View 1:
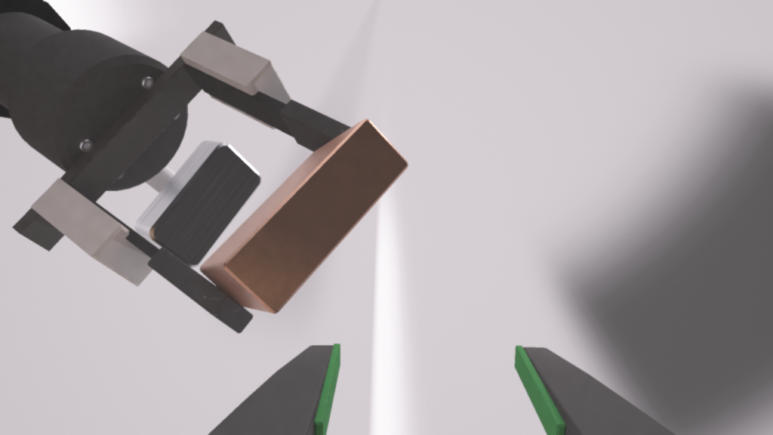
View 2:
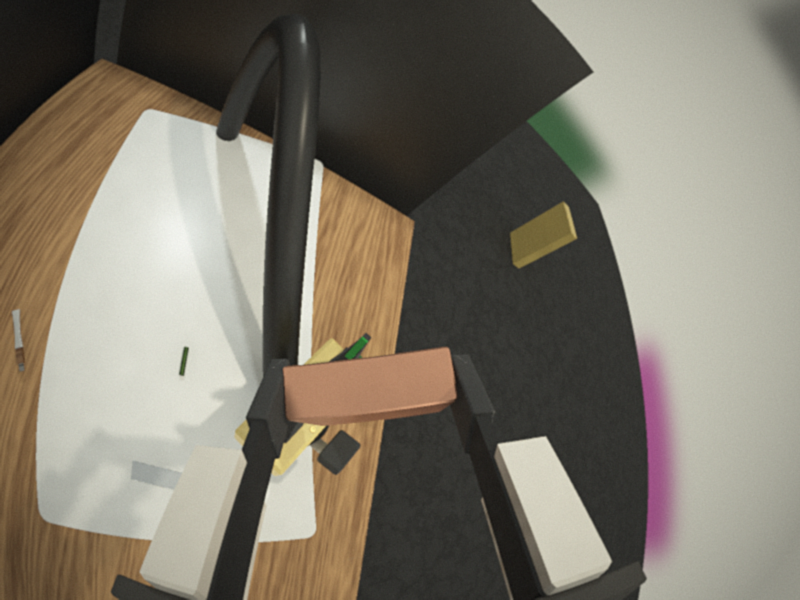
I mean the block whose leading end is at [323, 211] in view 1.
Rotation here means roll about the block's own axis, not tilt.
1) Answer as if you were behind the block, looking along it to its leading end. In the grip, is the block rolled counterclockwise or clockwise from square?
Counterclockwise
